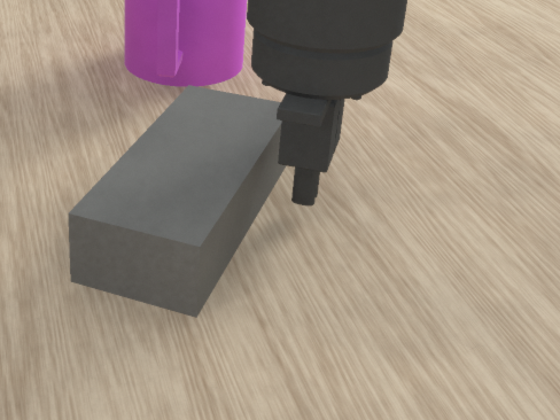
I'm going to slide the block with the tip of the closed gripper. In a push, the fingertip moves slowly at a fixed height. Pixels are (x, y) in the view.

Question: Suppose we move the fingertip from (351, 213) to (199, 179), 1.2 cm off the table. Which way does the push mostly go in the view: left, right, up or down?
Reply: left

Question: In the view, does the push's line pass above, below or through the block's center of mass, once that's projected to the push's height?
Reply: Above it

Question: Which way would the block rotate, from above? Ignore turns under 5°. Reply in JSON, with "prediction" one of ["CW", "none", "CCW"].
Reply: {"prediction": "CCW"}
